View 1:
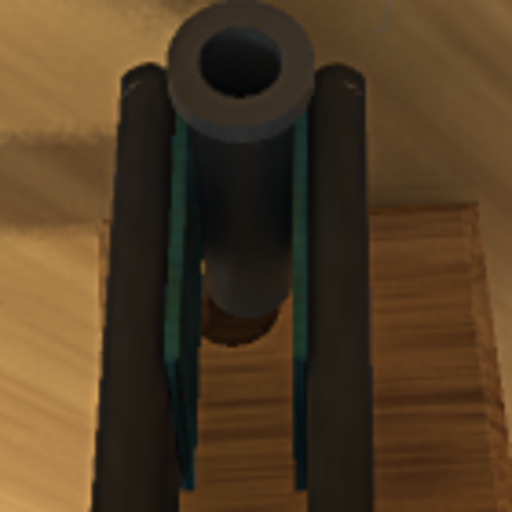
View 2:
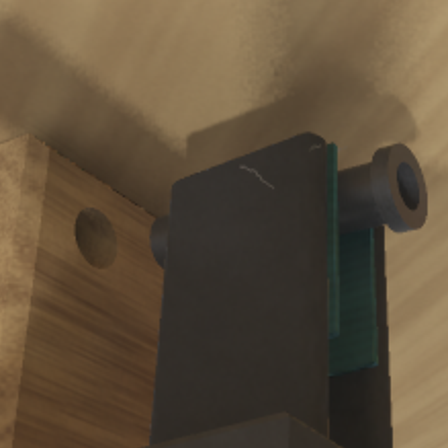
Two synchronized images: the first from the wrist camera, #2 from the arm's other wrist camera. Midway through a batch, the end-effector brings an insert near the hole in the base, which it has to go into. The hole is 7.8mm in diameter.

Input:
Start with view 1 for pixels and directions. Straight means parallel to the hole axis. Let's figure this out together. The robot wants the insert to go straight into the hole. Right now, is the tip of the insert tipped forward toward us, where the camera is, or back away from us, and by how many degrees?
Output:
Back away from us, 4 degrees.

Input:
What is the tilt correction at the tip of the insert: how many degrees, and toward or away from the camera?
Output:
4° toward the camera

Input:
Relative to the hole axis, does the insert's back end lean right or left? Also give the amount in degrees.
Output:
0 degrees
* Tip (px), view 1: (249, 277)
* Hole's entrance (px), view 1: (233, 304)
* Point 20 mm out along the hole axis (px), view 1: (224, 177)
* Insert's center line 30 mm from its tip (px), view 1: (241, 76)
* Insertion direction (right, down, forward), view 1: [0.00, 0.54, 0.84]
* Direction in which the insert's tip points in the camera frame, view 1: [-0.01, 0.48, 0.88]
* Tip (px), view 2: (168, 244)
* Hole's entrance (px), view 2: (96, 238)
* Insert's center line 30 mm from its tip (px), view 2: (393, 189)
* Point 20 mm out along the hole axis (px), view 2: (230, 193)
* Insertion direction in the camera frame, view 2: [-0.85, 0.27, 0.45]
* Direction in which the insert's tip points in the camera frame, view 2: [-0.85, 0.21, 0.48]
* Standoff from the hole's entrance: 10.1 mm
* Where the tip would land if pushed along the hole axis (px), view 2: (102, 265)
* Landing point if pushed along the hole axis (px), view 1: (252, 336)

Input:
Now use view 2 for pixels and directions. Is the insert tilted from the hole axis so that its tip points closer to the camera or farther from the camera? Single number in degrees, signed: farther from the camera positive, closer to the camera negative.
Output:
2
